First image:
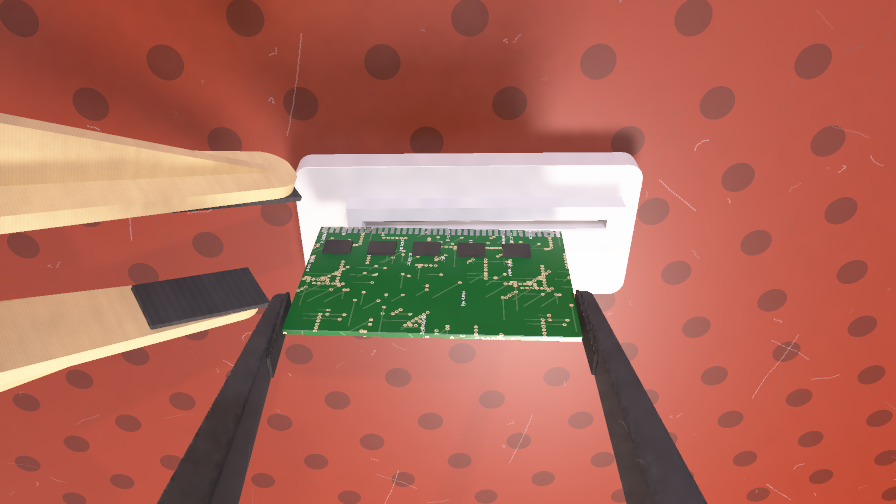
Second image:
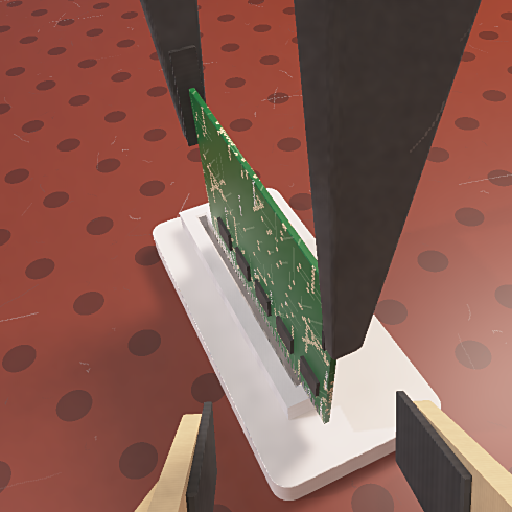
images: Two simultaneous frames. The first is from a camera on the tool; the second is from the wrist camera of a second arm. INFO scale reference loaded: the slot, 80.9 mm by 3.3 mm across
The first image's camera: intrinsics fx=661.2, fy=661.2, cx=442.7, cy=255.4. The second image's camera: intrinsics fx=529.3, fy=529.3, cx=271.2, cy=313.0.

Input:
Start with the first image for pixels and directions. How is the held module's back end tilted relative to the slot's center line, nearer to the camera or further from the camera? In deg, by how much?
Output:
0°
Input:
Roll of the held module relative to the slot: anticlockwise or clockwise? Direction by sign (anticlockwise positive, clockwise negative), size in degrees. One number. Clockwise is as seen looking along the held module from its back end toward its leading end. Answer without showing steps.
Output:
0
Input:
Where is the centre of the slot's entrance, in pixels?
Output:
x=485, y=226
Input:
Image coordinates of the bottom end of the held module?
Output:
x=440, y=230
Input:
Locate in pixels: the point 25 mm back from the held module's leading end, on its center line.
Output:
x=436, y=274
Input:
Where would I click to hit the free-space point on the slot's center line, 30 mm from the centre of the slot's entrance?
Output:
x=492, y=278
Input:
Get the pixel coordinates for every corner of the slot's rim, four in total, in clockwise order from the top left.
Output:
x=364, y=223, x=606, y=221, x=605, y=229, x=365, y=231
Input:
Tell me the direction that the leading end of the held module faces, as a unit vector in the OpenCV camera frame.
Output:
[0.04, -0.56, 0.83]
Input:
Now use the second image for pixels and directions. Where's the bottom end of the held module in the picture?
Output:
x=263, y=314
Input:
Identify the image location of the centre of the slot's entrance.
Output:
x=244, y=287
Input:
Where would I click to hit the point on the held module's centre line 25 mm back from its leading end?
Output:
x=259, y=259
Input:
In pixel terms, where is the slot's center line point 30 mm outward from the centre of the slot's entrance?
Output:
x=234, y=215
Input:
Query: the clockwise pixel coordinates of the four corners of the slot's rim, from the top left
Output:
x=197, y=216, x=206, y=214, x=306, y=379, x=296, y=383
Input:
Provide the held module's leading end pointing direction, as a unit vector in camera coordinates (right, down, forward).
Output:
[0.04, 0.59, 0.81]
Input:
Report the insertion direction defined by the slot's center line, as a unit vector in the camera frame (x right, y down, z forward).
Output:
[0.06, 0.63, 0.78]
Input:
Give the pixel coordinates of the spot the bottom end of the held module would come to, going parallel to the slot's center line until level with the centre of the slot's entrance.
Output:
x=264, y=319
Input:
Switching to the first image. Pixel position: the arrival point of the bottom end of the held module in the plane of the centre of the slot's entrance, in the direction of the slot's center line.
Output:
x=440, y=226
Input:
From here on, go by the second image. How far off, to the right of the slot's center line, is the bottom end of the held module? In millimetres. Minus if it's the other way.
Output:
4.8
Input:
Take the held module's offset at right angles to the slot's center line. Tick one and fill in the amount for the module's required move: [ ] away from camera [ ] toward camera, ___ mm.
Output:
Away from camera, 14.4 mm
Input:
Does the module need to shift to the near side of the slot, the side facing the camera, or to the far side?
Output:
far
